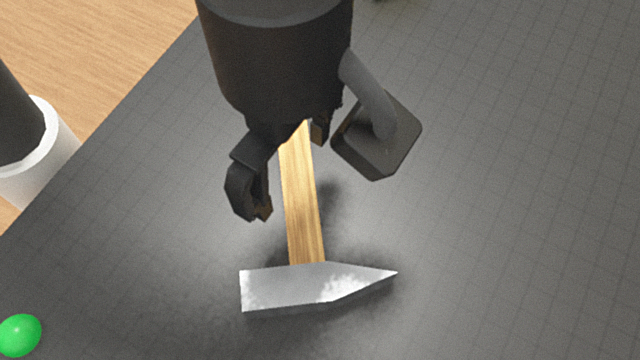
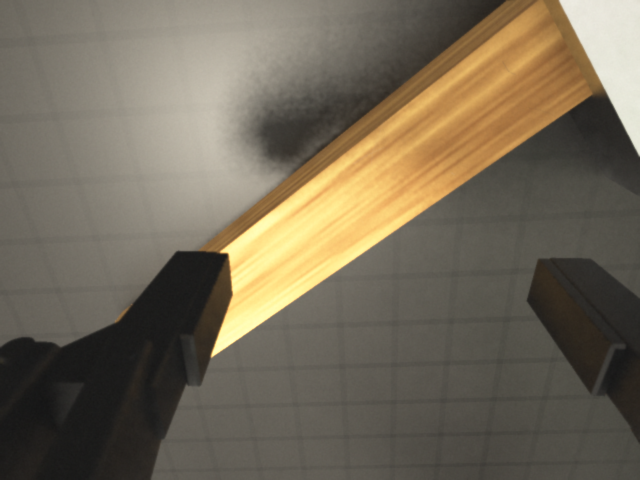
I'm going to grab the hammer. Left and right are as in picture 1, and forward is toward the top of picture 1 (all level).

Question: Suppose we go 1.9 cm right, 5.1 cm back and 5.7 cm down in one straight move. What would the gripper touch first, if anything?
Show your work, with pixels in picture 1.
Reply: Path of the gripper's tip: [292, 175] to [317, 259]
Height above the table: 5.9 cm to 0.2 cm
After 4.0 cm, a finger hits the hammer at [278, 267].
Answer: The hammer
